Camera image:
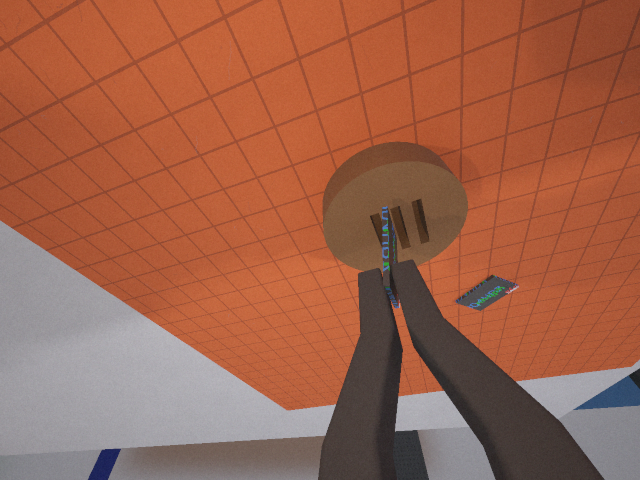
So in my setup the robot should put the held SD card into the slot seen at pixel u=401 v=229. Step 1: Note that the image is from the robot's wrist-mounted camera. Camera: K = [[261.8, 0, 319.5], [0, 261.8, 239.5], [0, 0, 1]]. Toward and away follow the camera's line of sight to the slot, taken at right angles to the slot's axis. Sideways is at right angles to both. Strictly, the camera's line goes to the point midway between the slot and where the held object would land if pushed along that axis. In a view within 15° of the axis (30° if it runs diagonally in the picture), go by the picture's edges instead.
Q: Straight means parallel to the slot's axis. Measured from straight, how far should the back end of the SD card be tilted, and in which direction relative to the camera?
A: 12.9°, toward the camera
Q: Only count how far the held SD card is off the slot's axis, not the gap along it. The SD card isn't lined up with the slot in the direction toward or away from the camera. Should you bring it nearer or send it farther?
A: Farther
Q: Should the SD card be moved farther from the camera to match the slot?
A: Yes
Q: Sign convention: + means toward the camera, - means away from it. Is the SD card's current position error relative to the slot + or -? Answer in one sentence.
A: The error is +.
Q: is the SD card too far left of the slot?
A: yes
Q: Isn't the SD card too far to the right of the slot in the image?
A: No
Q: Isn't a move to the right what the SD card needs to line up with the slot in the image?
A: Yes
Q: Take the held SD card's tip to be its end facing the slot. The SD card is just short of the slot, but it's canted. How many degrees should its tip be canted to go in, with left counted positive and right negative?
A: +13.7°
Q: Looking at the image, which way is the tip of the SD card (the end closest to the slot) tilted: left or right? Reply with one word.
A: right
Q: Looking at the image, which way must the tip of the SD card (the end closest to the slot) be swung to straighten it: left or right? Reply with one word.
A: left
